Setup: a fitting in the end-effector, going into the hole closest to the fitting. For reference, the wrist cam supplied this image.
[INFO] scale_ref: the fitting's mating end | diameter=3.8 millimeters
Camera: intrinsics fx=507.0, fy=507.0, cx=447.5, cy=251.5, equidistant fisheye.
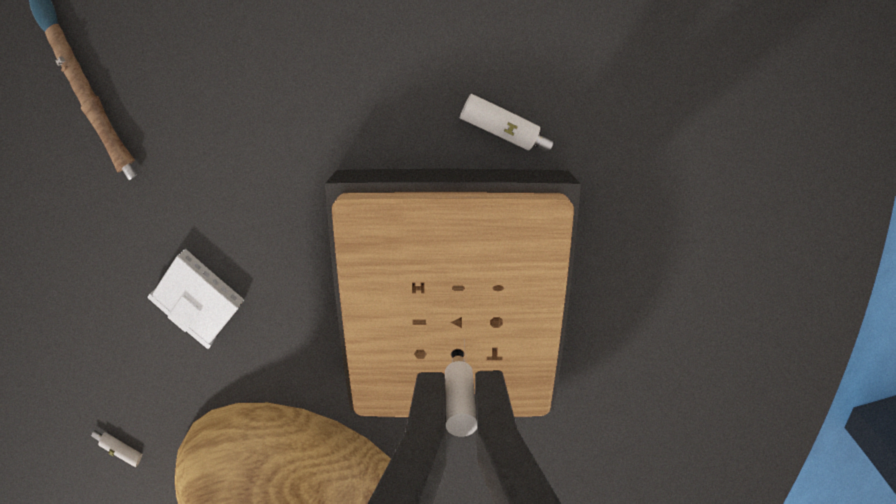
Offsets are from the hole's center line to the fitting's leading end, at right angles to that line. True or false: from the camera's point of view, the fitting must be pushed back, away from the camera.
True
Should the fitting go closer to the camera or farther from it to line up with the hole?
Farther
